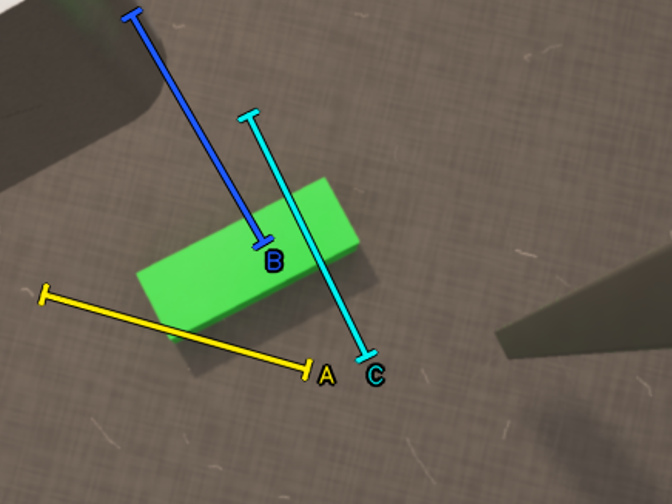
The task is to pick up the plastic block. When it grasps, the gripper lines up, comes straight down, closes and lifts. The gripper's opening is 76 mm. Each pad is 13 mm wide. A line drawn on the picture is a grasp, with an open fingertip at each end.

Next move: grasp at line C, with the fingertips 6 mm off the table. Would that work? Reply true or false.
true
